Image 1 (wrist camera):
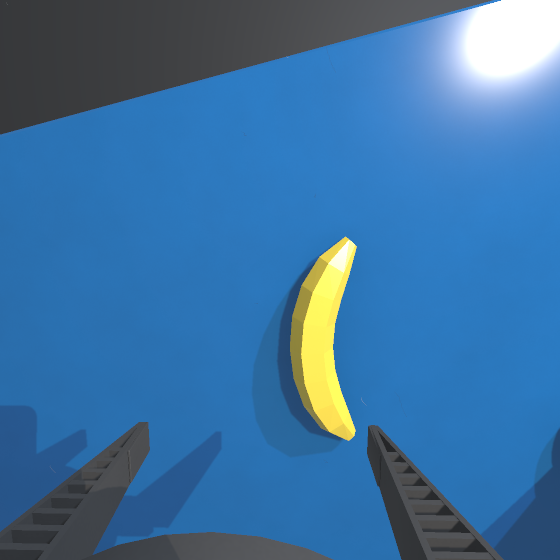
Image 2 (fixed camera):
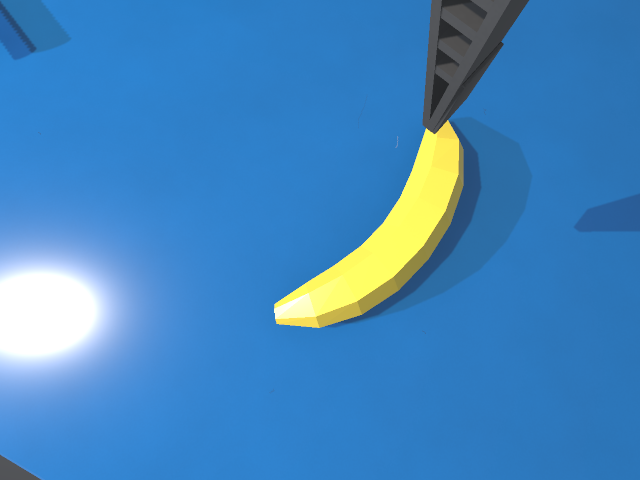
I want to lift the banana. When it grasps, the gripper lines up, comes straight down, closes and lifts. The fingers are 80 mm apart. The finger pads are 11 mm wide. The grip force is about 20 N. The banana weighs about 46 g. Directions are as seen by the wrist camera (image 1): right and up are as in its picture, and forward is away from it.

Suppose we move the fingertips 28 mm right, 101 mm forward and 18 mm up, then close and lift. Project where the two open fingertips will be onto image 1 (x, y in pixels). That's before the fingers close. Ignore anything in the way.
(247, 342) and (377, 344)

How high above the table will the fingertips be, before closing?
12 mm

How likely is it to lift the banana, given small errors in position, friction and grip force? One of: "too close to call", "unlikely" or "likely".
too close to call

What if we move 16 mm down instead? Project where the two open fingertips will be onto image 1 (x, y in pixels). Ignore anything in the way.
(149, 479) and (367, 483)

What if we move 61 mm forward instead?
(187, 389) and (341, 392)

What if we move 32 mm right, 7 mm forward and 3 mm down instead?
(238, 436) and (447, 440)

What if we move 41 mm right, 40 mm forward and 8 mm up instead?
(265, 385) and (436, 387)

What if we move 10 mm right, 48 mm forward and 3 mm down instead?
(201, 404) and (366, 406)

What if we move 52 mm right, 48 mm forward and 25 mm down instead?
(287, 448) and (452, 451)

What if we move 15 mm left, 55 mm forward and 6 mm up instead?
(156, 382) and (314, 384)

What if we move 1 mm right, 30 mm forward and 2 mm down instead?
(174, 413) and (355, 415)
